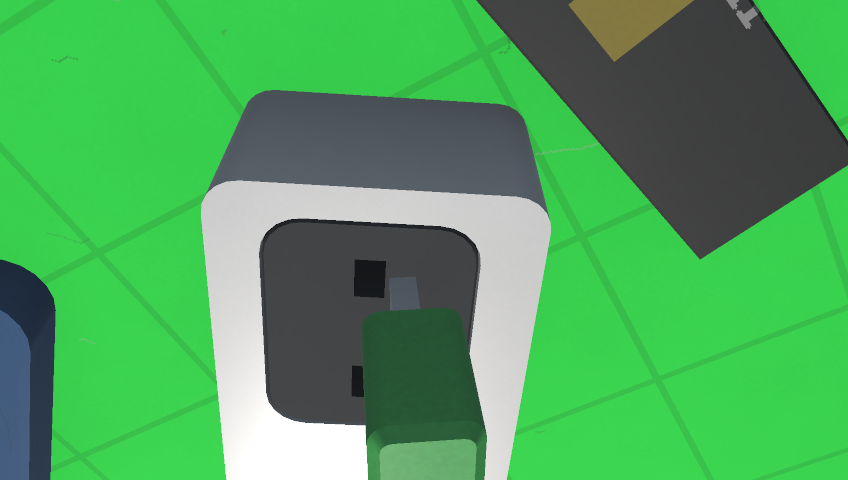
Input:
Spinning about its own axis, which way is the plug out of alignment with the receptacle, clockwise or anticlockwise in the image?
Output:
It's out anticlockwise.

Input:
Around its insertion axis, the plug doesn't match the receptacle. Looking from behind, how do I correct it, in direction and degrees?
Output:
Clockwise by 4°

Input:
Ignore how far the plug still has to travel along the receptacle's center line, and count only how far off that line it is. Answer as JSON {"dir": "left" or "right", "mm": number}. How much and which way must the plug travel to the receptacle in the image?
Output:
{"dir": "left", "mm": 6}

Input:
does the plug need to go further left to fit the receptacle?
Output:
yes

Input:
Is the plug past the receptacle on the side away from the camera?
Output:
No

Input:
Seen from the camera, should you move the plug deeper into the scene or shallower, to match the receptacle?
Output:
Deeper

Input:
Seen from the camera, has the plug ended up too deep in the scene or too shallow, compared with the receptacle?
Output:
Too shallow

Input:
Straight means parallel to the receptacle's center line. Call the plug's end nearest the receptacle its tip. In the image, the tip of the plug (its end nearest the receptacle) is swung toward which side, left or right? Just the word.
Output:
left

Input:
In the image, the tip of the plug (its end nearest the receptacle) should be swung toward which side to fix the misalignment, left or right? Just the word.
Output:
right
